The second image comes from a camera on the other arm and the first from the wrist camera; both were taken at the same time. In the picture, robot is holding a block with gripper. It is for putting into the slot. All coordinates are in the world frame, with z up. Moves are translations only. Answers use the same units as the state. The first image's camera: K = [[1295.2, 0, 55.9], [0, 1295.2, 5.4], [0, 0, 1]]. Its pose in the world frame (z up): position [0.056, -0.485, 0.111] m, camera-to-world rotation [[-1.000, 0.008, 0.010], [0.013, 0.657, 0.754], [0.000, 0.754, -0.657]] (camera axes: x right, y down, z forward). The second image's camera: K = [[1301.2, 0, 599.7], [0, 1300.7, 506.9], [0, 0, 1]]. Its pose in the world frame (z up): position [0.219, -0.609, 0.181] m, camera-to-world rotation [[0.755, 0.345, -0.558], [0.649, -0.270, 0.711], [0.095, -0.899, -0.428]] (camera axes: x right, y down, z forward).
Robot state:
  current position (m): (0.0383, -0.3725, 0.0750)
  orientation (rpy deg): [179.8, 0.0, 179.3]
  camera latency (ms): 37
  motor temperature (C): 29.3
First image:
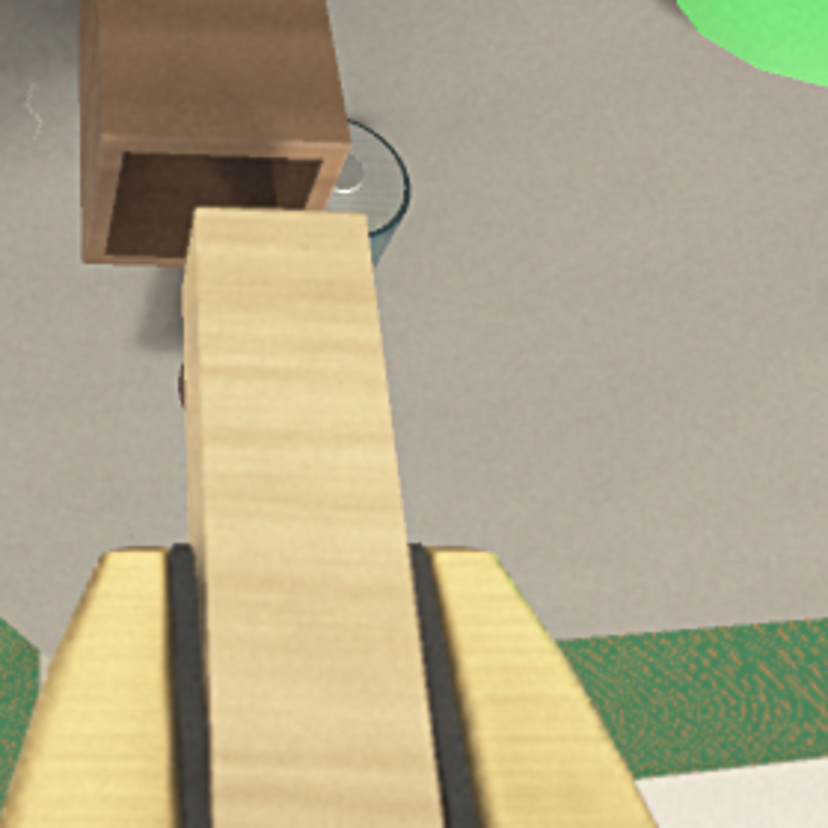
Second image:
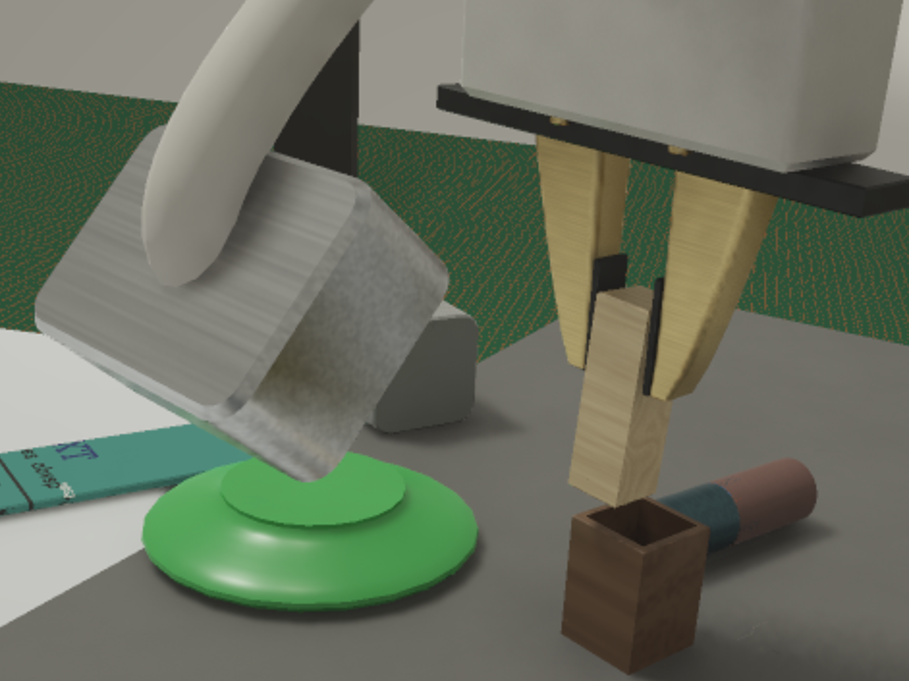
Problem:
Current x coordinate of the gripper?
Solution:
0.0383
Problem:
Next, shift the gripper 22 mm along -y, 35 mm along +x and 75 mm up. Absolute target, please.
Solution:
(0.0733, -0.3945, 0.1500)
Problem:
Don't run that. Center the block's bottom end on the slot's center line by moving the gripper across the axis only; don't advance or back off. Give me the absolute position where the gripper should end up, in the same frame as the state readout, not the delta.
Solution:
(0.0430, -0.3646, 0.0750)
